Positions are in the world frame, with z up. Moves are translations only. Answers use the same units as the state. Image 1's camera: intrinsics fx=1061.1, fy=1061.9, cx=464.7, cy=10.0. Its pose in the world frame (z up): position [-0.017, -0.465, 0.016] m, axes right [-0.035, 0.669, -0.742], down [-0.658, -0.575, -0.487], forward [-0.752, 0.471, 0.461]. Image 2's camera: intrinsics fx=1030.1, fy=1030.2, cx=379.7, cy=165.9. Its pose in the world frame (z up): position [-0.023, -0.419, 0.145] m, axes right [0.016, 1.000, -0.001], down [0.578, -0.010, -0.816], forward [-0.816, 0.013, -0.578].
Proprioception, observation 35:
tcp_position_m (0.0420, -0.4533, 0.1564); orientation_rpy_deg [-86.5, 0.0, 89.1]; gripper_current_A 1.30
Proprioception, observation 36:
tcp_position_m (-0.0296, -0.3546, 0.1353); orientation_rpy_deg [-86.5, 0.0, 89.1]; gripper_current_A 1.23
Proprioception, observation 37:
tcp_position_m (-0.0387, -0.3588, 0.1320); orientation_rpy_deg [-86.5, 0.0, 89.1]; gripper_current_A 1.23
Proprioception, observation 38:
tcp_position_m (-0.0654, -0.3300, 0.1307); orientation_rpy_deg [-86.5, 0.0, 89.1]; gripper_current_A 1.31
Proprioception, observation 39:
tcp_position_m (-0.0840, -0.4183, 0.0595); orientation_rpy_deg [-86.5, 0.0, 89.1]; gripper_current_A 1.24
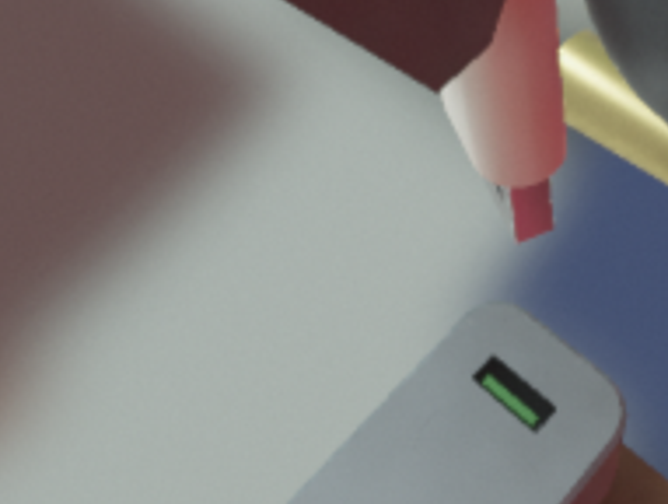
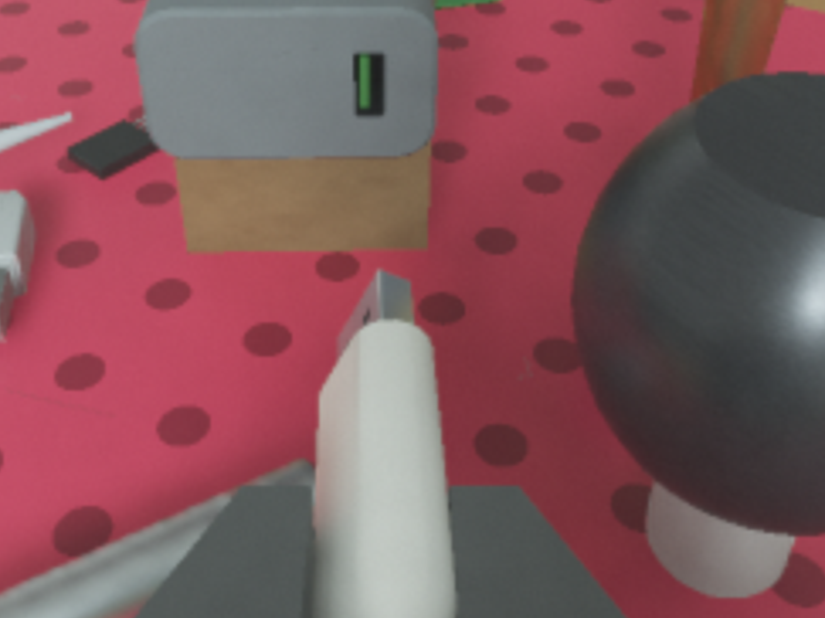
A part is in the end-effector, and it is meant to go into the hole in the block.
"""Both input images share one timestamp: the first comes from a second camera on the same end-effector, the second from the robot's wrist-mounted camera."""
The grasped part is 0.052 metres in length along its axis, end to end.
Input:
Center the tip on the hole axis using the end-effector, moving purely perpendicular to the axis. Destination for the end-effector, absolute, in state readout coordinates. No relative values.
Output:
(-0.0840, -0.4182, 0.0594)

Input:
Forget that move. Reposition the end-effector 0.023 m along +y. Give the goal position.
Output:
(-0.0840, -0.3953, 0.0595)
